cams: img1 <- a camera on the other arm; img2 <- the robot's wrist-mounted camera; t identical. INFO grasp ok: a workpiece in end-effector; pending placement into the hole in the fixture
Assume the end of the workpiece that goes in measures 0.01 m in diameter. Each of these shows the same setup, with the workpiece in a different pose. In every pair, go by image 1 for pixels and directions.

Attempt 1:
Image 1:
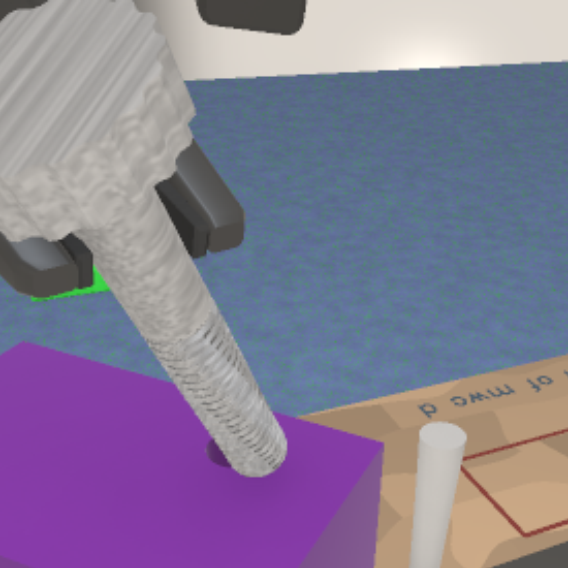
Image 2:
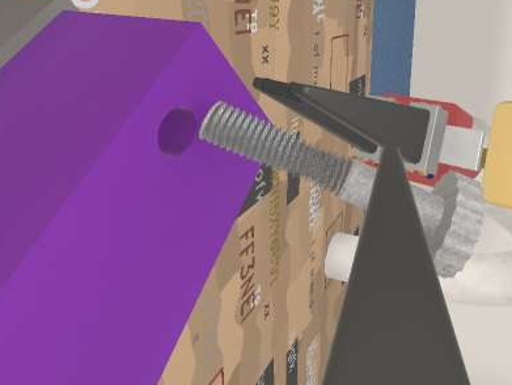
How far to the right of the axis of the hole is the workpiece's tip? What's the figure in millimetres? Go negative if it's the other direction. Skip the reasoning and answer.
3
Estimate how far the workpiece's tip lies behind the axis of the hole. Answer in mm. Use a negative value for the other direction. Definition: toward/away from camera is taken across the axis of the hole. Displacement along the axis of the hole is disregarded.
-6
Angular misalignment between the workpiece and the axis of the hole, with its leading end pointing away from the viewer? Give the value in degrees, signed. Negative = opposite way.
22
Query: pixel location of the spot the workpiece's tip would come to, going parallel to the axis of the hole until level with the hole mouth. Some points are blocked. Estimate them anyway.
(259, 467)
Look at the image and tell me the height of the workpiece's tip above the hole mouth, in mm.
3 mm

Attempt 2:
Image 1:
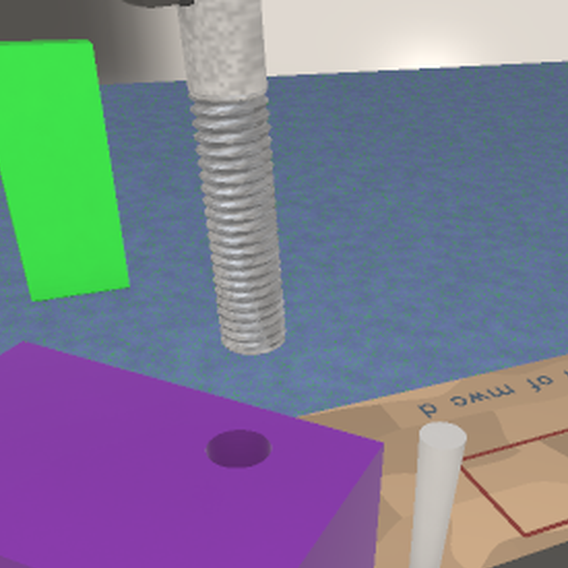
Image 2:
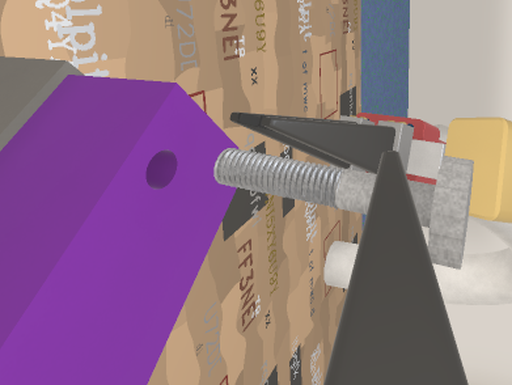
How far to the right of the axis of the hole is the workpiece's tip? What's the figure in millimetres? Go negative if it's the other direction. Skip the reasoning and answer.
3
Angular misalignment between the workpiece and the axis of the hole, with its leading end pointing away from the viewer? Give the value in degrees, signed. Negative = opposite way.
0
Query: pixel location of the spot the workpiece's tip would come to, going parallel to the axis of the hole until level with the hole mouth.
(259, 447)
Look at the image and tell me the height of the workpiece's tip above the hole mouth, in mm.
20 mm

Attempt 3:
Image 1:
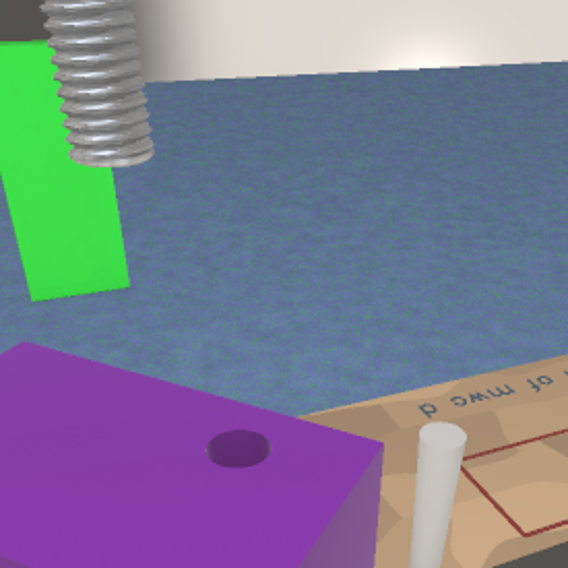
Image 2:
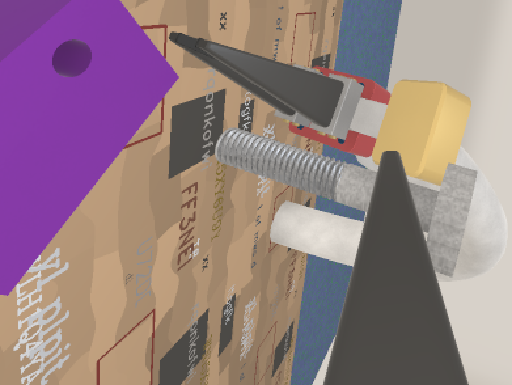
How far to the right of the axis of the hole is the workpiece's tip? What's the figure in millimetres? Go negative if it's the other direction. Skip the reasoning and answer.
-13
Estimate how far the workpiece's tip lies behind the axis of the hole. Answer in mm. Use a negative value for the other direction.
-6
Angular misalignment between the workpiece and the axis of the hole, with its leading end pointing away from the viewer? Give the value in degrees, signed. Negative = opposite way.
-2
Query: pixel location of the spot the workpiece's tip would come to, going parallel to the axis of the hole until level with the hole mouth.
(161, 478)
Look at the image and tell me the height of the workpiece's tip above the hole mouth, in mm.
49 mm

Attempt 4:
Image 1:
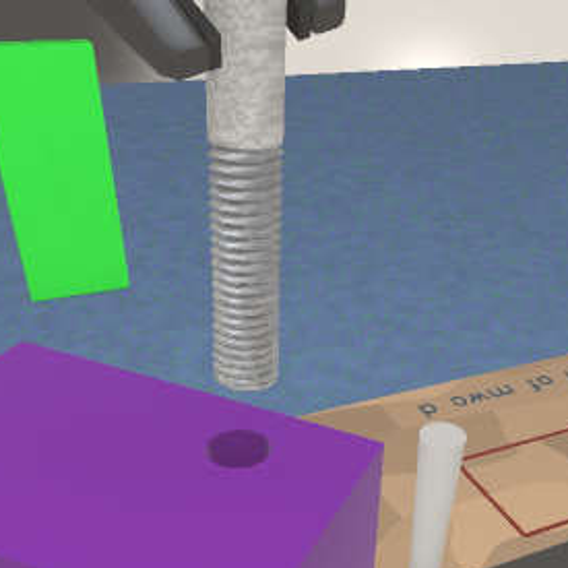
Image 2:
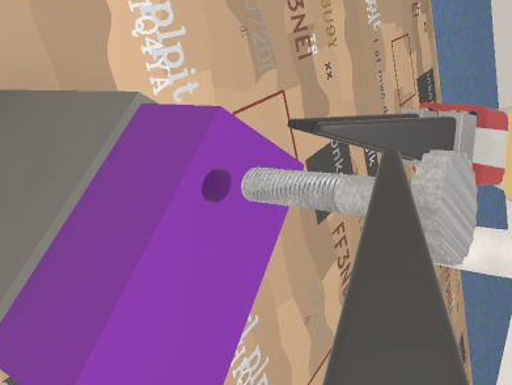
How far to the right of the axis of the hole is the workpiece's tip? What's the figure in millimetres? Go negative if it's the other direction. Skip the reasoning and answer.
2
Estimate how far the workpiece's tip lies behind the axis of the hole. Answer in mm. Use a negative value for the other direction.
-1
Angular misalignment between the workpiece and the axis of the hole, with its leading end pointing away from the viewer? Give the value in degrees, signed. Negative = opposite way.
-3
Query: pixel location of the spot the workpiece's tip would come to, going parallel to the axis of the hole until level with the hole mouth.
(250, 451)
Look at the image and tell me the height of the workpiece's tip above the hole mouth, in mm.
15 mm

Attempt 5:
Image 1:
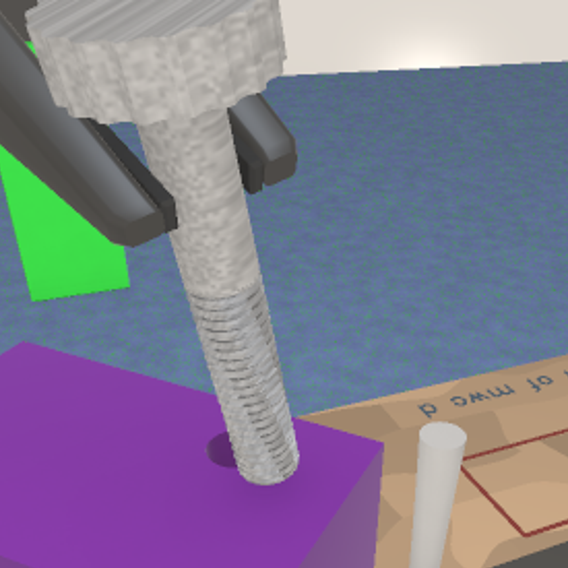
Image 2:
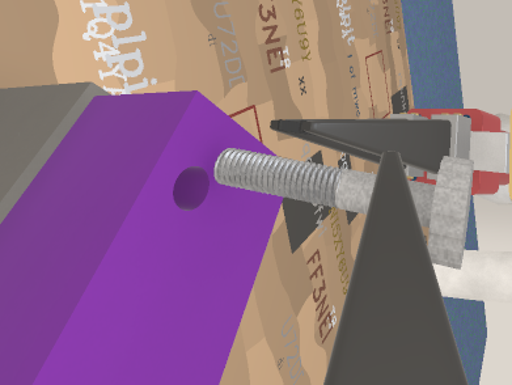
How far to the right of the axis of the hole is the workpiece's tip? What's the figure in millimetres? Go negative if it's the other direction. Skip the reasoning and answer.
5
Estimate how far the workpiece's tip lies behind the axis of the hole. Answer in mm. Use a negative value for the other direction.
-8
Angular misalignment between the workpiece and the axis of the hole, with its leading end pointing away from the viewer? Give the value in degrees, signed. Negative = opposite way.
8
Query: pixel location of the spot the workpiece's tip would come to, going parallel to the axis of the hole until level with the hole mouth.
(269, 477)
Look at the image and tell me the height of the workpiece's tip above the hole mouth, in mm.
3 mm

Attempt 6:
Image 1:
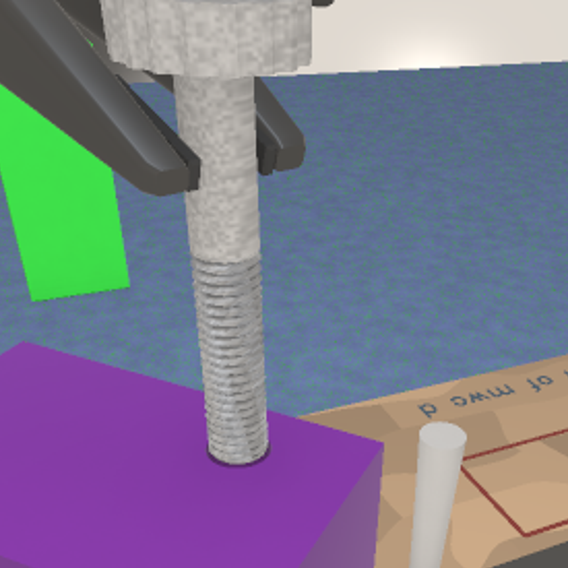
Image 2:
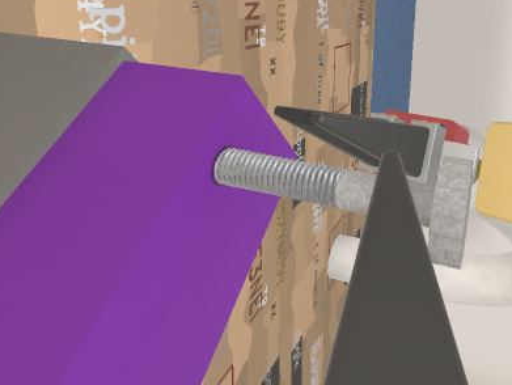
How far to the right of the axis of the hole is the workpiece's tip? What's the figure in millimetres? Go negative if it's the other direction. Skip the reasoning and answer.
0
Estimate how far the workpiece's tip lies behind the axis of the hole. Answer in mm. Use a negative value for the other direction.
0
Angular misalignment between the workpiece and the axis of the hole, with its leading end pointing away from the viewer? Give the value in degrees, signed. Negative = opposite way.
0
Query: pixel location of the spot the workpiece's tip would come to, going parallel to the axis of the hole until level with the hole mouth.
(238, 448)
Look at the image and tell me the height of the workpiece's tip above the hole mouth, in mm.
0 mm
